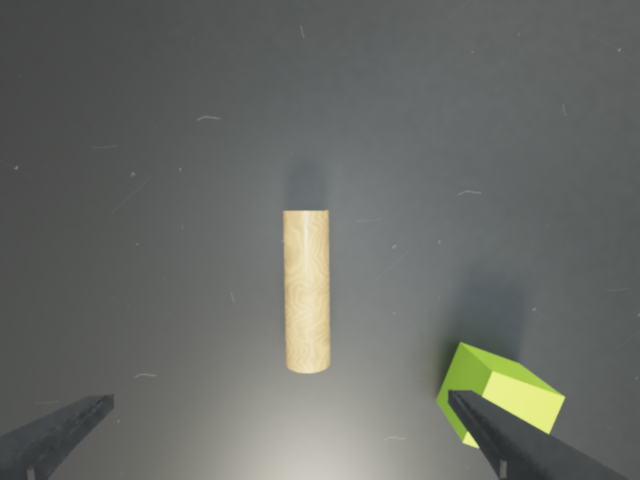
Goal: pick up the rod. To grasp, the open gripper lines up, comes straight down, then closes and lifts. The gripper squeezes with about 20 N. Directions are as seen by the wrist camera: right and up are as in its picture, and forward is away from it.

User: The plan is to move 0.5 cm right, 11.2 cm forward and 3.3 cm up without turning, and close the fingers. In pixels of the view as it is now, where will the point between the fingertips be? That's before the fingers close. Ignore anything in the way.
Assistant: (308, 266)

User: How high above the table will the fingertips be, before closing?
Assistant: 0.8 cm

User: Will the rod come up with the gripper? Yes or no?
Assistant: Yes

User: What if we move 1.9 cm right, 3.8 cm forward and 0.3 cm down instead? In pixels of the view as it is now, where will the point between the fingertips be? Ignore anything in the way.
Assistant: (336, 366)

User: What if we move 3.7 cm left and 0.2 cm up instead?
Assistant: (166, 392)

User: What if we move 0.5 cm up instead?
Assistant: (282, 382)

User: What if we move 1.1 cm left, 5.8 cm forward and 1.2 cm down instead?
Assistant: (272, 369)

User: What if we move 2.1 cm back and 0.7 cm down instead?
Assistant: (273, 463)

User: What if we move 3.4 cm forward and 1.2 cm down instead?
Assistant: (291, 391)

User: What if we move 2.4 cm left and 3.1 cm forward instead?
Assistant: (230, 364)

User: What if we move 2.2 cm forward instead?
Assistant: (288, 372)
